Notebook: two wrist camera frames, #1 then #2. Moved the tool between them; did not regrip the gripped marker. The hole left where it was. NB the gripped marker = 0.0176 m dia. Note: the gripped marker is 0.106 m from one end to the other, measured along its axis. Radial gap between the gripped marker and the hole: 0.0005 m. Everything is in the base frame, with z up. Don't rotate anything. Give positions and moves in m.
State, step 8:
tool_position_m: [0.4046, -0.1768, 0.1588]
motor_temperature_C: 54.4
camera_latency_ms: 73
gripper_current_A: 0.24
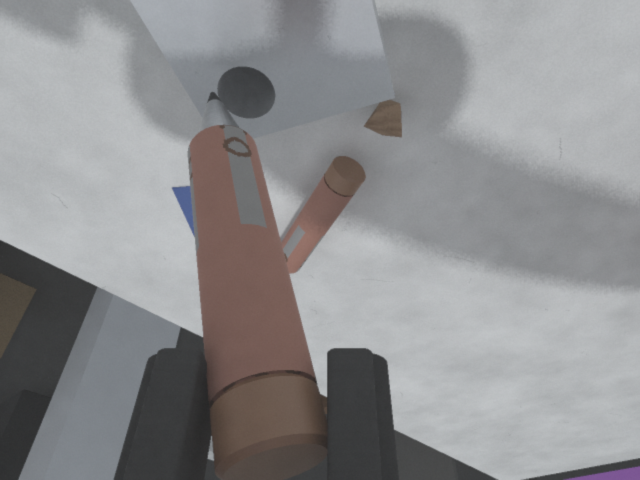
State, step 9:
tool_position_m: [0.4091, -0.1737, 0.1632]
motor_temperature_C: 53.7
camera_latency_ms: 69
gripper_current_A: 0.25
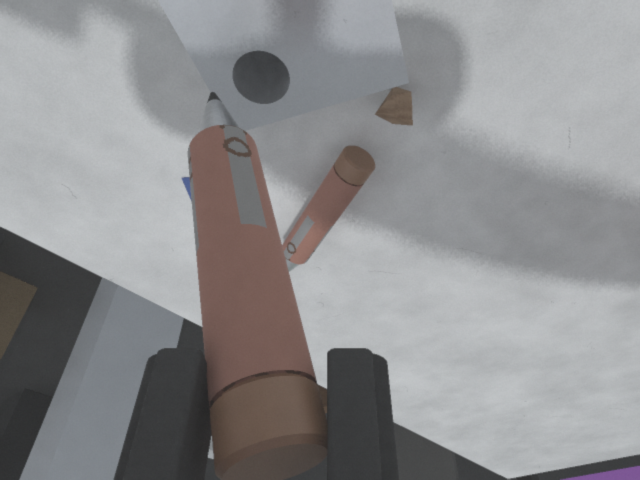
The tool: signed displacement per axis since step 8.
[0.0045, 0.0031, 0.0044]
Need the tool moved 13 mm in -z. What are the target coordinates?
[0.4091, -0.1737, 0.1502]
